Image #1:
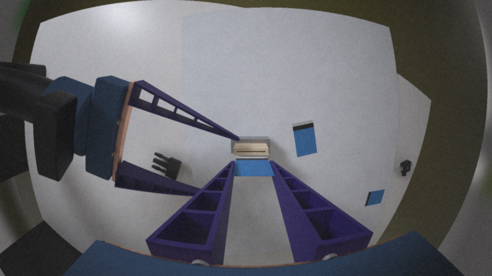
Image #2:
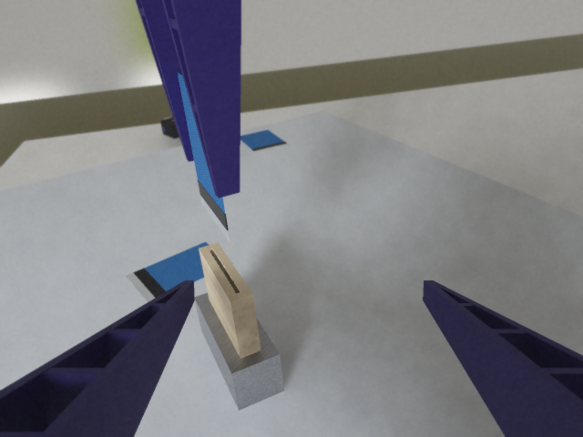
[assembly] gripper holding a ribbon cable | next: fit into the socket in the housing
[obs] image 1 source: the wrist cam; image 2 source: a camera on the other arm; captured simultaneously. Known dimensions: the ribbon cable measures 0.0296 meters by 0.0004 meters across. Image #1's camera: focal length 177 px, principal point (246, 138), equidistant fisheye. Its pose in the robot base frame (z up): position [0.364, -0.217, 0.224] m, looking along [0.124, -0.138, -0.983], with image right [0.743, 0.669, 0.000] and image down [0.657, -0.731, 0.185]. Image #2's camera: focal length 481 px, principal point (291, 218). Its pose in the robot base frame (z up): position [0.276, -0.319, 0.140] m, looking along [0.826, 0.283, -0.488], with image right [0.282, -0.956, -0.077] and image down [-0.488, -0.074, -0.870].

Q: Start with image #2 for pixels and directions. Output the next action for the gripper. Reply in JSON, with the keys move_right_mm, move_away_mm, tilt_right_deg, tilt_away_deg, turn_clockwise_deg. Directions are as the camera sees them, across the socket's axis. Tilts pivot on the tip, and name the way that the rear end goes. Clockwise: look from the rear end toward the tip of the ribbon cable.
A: {"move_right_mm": 0.0, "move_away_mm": 0.0, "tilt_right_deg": 0, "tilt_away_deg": 0, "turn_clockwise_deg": 0}

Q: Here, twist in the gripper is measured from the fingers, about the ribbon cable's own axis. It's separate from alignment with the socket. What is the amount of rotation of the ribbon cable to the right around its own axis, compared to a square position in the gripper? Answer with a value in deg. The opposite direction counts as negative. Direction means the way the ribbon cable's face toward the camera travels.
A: 0

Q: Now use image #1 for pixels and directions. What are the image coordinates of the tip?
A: (251, 157)

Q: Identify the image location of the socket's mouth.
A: (251, 151)

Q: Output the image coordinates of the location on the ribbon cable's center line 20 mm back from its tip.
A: (252, 163)

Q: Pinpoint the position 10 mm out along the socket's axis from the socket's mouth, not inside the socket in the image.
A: (251, 154)

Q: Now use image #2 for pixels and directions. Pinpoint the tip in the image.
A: (215, 221)

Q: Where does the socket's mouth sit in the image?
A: (223, 269)

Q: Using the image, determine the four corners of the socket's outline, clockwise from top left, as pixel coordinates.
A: (209, 249), (212, 248), (239, 291), (236, 292)

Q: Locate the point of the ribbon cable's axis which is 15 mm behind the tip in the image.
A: (207, 180)

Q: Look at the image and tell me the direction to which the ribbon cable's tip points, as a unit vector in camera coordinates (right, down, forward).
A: [0.08, 0.87, 0.49]

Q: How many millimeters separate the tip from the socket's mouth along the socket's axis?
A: 19 mm

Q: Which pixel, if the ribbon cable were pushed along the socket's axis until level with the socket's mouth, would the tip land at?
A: (223, 269)

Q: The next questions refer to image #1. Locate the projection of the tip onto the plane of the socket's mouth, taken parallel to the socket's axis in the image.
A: (251, 151)
